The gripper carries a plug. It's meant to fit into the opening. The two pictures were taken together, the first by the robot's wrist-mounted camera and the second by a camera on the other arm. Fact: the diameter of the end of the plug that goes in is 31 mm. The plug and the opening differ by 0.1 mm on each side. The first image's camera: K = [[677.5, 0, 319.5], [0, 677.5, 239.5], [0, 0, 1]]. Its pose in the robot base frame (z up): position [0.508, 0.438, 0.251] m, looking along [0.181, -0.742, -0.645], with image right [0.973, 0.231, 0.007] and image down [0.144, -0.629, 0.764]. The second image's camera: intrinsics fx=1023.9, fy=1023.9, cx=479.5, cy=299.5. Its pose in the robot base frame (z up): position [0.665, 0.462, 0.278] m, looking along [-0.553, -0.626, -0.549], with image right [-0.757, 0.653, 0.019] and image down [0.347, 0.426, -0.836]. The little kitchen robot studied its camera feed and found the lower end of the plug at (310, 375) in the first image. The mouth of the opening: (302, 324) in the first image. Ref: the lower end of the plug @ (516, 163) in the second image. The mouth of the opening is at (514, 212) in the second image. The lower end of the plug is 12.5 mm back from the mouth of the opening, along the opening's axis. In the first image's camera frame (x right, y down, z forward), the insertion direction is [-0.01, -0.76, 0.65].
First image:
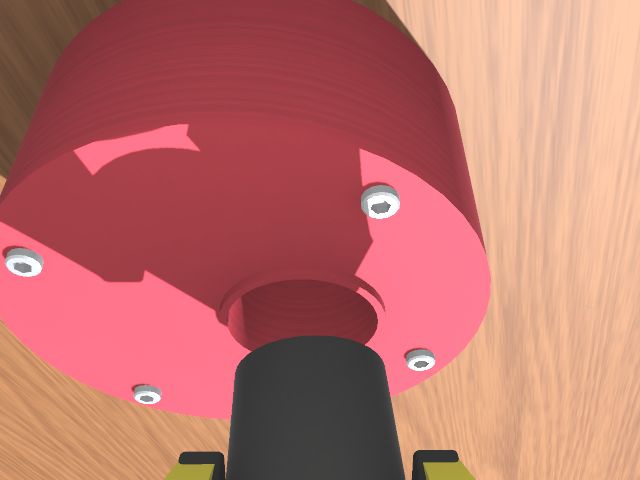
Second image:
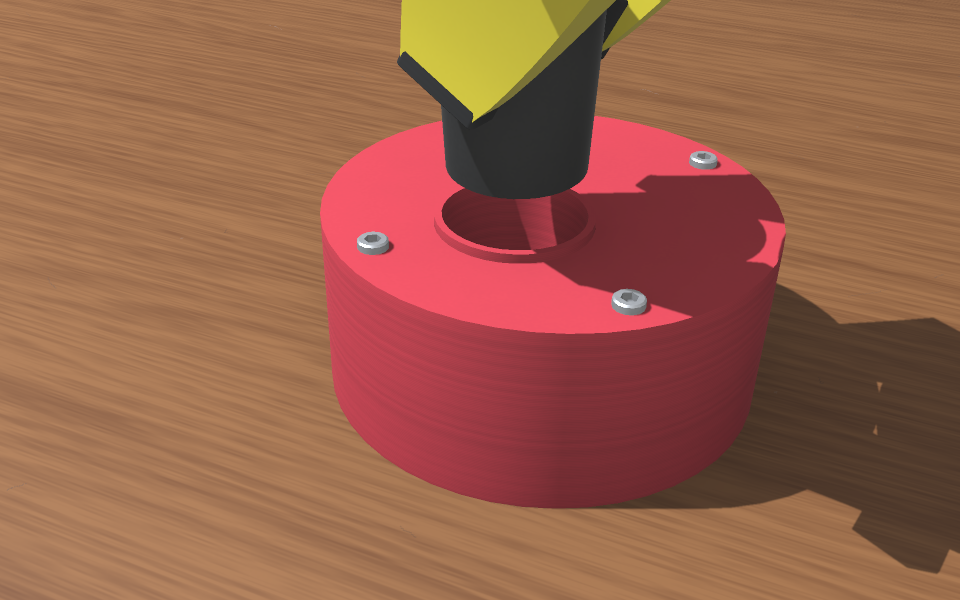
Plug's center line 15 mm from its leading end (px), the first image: (313, 450)
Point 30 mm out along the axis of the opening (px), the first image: (300, 466)
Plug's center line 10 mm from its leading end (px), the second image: (517, 118)
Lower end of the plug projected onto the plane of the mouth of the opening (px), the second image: (514, 217)
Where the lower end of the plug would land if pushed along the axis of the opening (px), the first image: (310, 321)
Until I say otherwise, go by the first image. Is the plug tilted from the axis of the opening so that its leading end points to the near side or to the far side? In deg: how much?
0 degrees
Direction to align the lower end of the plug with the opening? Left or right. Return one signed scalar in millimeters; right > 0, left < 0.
-1.6
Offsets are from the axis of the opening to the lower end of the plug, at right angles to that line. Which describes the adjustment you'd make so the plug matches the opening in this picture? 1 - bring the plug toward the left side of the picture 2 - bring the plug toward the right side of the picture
1
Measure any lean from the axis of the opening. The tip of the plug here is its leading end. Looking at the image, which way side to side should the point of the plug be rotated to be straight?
Right
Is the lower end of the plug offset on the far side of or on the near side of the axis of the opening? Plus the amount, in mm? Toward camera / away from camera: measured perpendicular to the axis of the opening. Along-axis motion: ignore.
Near side, 1.1 mm
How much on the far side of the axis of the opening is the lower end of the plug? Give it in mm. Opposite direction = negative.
-1.1
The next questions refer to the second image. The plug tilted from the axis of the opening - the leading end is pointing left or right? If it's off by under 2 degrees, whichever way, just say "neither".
neither
